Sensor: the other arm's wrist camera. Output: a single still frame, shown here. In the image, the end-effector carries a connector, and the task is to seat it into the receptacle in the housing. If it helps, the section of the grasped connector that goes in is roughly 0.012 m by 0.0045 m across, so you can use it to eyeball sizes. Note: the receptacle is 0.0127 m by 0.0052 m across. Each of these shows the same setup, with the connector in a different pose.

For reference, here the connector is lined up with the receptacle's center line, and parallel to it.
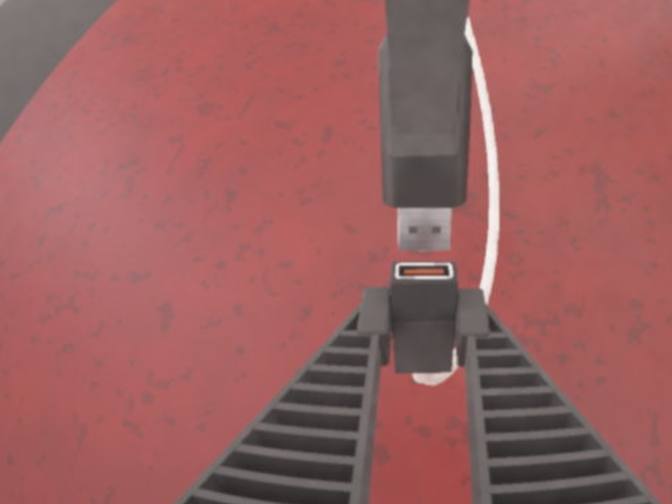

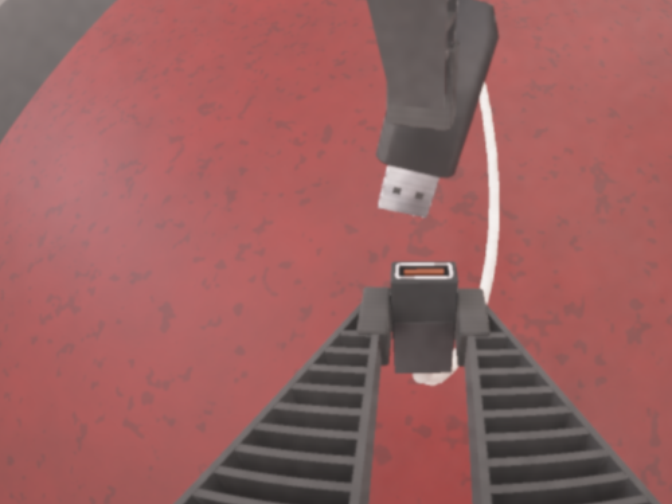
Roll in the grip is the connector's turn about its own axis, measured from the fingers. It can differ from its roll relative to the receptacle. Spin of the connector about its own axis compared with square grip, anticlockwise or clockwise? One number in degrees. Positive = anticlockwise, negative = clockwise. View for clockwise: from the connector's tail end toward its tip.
10.2

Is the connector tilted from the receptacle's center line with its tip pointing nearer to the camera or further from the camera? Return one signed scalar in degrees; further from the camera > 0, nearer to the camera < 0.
2.6

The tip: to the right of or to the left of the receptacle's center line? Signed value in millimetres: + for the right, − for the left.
-5

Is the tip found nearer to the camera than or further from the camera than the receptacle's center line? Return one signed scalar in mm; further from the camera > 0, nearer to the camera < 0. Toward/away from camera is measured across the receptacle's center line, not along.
7

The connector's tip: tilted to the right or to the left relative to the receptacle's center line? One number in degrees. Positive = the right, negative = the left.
-14.5

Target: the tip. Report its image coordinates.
[402, 208]

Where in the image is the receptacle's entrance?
[424, 270]

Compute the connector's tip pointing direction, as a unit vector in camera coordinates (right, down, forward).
[-0.25, 0.84, 0.49]

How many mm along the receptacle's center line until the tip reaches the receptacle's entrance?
14 mm

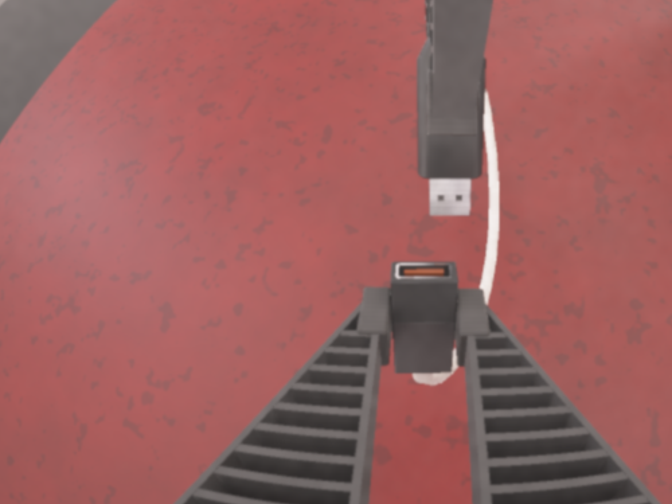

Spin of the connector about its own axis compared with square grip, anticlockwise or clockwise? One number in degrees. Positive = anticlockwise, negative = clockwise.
-2.1

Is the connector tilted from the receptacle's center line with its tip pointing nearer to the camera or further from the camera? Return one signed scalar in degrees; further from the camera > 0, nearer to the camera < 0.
-3.7

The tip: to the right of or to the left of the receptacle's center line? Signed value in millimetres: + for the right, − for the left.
6

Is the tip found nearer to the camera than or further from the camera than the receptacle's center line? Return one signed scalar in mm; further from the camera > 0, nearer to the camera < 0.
29

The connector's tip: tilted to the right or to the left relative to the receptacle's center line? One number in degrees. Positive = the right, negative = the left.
0.8

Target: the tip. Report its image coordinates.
[449, 212]

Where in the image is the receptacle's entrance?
[424, 270]

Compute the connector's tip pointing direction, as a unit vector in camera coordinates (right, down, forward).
[0.01, 0.91, 0.41]

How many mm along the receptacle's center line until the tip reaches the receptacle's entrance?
0 mm

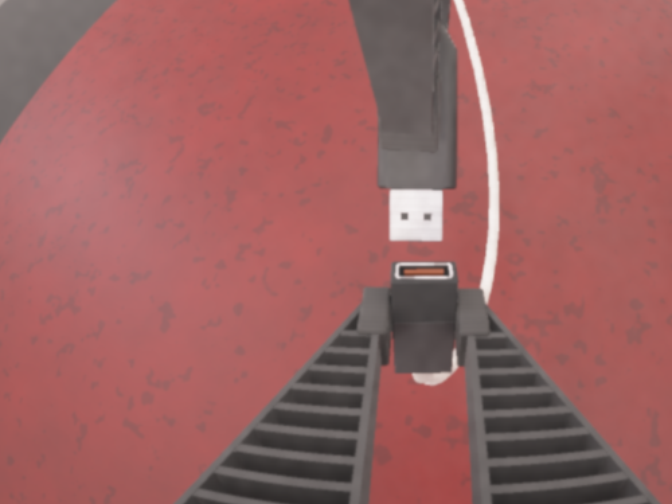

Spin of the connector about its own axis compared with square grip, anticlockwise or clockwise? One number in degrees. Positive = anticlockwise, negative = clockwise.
5.5

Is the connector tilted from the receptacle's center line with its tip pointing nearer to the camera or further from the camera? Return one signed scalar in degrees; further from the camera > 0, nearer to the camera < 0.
-24.6

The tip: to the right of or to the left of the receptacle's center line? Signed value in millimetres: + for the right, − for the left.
-2

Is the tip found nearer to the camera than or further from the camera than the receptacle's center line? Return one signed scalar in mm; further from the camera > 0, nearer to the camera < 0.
1

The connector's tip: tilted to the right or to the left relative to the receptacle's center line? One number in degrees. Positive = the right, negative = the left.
-0.4

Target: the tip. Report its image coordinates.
[416, 239]

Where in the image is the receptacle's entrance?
[424, 270]

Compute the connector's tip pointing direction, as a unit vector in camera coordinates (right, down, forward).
[-0.01, 1.00, 0.06]

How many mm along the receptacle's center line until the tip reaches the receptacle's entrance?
8 mm
